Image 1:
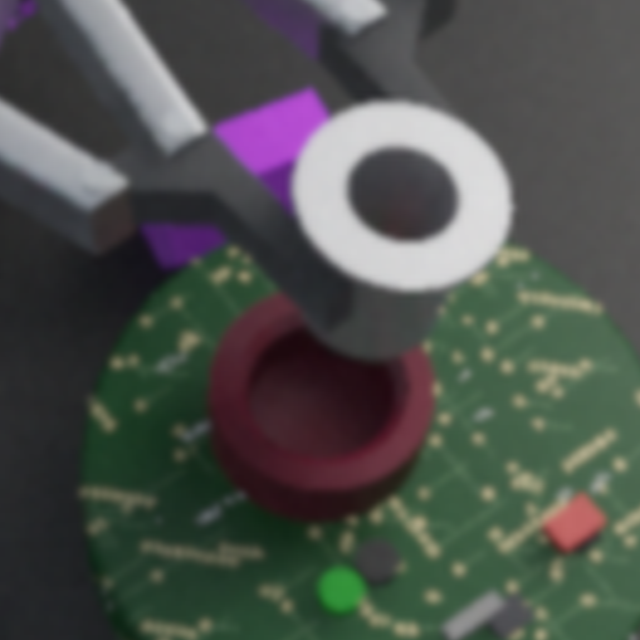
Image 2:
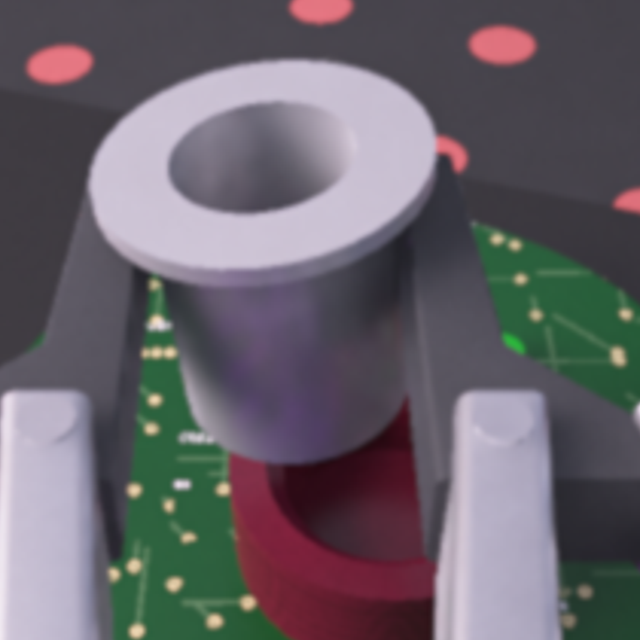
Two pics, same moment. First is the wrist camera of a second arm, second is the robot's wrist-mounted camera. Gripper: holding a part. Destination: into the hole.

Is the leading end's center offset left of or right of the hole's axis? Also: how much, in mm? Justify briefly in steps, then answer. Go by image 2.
Leading end at (298, 377), hole at (389, 460)
Gap along the axis ≈ 17.1 mm
Pushed straight in, it lands at (303, 479)
Its miss has a component of 85.7 px left
Scale that way ≈ 8.68 px/mm
Offset = 85.7 / 8.68 = 9.9 mm
Answer: 9.9 mm left
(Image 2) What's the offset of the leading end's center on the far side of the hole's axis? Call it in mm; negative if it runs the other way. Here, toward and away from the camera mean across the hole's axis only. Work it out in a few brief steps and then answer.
Image 2: leading end at (298, 377), hole at (389, 460)
Image 1: leading end at (369, 293), hole at (322, 385)
Let g be the gap along the axis, d the offset away from image 2's camera, and s the offset to the right in image 2
s ≈ -9.9 mm
In image 2 it looks 8.3 mm out along the axis: 0.63 g + 0.78 d + 0.04 s = 8.3
In image 1 it looks 15.5 mm out along the axis: 0.45 g - 0.64 d - 0.63 s = 15.5
Solving: g = 17.0 mm, d = -2.5 mm
Answer: -2.5
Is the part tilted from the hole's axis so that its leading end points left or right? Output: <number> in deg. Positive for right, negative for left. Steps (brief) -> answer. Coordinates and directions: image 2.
Leading end at (298, 377)
20 mm back along its center line: (274, 232)
If it were straight, that would be at (291, 235)
The difference has a component of 17.6 px left
At about 10.39 px/mm, that's 17.6 / 10.39 = 1.7 mm
Its top leans asin(1.7 / 20) = 5° that way, so its leading end points right
Answer: 5
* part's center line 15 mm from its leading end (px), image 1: (385, 244)
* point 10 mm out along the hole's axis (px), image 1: (326, 357)
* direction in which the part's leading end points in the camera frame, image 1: [-0.13, 0.48, 0.87]
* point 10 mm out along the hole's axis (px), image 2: (390, 402)
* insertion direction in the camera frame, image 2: [0.05, 0.75, 0.66]
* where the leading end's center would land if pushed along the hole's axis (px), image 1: (360, 343)
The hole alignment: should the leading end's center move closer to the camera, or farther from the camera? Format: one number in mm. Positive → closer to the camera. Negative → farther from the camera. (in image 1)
8.9
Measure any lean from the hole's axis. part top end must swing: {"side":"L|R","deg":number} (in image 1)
{"side":"L","deg":5}
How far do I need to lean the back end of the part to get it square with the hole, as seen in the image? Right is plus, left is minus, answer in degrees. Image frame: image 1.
-5°
